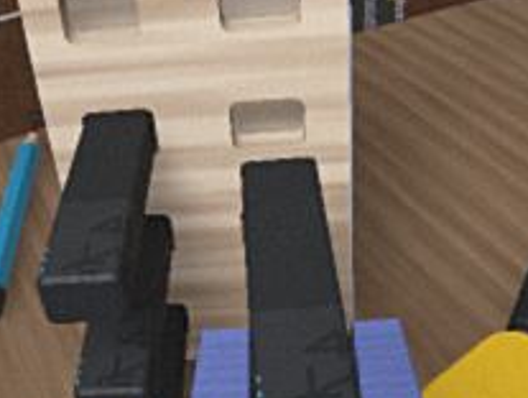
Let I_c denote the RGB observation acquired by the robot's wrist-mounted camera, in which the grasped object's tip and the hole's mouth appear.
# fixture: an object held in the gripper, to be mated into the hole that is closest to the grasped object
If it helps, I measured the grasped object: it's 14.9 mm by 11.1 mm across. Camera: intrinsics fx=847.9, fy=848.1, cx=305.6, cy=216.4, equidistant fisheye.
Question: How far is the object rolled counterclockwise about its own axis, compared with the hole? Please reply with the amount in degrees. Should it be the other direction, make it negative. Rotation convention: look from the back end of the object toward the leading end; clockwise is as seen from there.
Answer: 0
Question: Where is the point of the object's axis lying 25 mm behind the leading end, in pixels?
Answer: [289, 262]
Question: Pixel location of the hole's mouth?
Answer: [267, 124]
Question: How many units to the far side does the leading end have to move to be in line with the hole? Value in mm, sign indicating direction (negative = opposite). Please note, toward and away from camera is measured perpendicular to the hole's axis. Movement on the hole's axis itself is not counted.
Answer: +0.5
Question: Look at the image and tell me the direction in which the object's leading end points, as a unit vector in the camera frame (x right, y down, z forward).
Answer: [-0.09, -0.61, 0.79]
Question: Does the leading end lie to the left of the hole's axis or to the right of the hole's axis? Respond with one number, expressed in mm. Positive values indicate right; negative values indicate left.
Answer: +2.0
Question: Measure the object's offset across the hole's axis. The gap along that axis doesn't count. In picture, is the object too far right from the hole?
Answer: Yes
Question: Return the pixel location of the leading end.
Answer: [279, 179]
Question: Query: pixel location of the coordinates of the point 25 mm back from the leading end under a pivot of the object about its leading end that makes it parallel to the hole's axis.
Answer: [282, 263]
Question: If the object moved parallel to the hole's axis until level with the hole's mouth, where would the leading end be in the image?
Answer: [277, 122]
